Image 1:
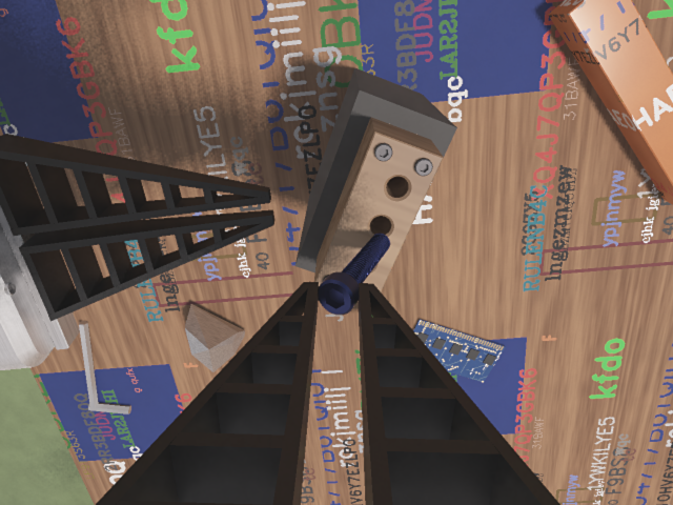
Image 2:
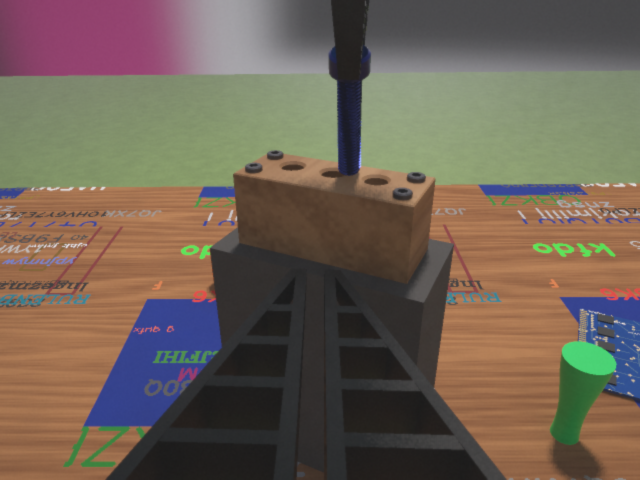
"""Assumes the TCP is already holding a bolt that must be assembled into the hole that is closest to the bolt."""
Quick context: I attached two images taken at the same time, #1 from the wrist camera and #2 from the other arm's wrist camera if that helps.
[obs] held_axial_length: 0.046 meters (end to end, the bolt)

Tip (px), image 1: [381, 242]
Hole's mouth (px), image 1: [380, 226]
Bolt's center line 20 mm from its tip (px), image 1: [363, 264]
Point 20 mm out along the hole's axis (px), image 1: [384, 249]
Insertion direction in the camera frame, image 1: [0.02, -0.43, 0.90]
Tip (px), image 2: [349, 168]
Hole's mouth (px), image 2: [333, 172]
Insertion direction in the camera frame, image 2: [0.01, 0.88, 0.47]
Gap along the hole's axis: 1.5 mm
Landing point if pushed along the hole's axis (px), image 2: [349, 172]
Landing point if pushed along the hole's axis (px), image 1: [380, 240]

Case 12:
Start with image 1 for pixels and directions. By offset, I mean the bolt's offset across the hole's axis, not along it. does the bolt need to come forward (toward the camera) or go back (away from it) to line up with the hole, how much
forward, 5.7 mm

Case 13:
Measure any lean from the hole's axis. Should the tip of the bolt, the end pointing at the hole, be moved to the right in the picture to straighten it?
No

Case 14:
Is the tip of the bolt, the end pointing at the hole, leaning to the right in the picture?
Yes

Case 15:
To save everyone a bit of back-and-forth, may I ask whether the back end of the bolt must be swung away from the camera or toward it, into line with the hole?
Away

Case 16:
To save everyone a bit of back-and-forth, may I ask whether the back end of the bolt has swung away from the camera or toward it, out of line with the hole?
Toward

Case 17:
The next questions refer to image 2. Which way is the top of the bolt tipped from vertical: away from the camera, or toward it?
toward

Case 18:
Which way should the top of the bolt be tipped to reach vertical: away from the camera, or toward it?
away

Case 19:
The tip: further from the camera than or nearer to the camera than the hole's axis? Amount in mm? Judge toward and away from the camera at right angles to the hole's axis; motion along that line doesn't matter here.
Nearer, 0.1 mm
